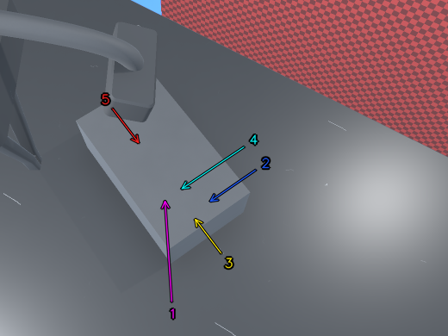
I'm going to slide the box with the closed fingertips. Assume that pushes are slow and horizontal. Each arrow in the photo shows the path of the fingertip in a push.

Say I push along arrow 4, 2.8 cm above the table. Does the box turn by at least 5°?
Yes.
